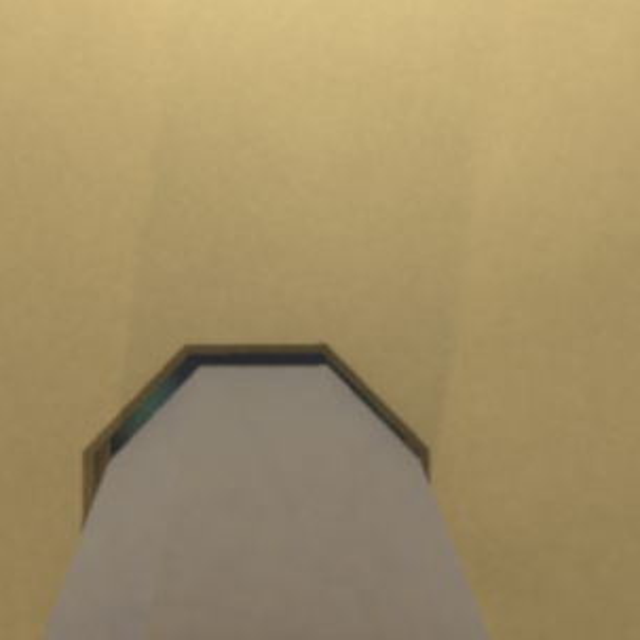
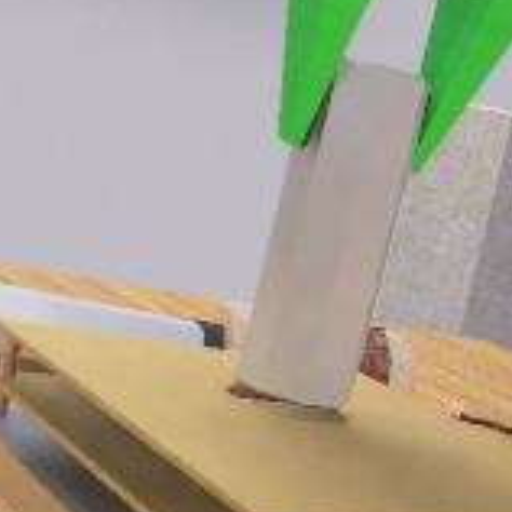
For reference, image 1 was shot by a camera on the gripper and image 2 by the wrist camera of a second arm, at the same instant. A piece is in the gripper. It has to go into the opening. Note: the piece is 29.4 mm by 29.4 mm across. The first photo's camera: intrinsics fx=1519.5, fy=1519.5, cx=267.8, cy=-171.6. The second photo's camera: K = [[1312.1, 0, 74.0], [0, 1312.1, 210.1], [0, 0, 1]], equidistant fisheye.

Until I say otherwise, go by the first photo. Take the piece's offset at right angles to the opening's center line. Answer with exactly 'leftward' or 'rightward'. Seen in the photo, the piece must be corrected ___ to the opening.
leftward
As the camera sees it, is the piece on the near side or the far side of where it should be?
the near side
